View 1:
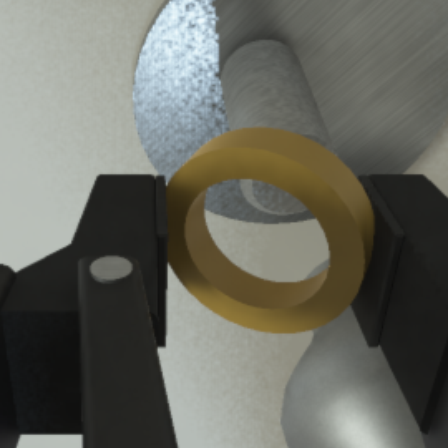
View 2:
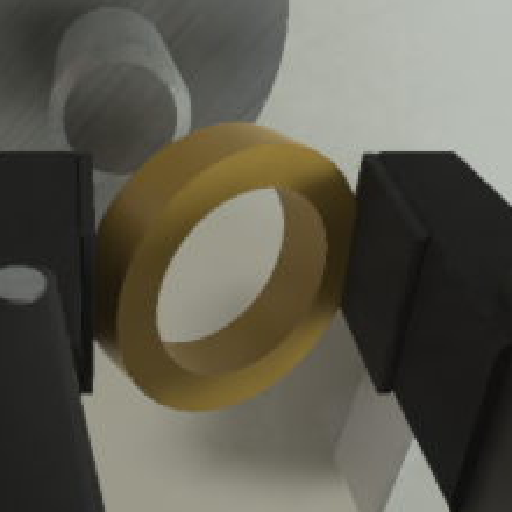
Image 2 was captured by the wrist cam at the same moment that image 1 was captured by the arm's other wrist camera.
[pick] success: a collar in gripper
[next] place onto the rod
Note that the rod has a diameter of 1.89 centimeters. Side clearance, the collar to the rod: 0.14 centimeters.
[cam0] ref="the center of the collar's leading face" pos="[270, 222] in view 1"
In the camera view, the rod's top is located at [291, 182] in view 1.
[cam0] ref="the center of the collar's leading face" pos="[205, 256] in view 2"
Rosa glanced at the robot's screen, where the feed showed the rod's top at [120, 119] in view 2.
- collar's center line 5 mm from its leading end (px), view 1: [258, 239]
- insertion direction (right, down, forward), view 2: [0.01, -0.37, 0.93]
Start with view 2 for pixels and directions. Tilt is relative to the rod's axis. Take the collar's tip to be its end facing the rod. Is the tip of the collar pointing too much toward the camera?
Yes
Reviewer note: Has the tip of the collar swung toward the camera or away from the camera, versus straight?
The tip has swung 14° toward the camera.
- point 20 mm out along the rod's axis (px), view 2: [126, 162]
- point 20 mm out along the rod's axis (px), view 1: [312, 254]
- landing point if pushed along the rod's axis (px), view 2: [183, 191]
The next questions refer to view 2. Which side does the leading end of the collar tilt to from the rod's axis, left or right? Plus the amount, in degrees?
left, 26°
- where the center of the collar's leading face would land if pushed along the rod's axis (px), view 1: [250, 138]
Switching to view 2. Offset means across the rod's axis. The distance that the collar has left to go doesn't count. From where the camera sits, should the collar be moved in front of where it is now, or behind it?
in front
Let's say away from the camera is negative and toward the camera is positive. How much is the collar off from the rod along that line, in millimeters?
-11.8 mm
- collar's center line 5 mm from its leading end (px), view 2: [232, 276]
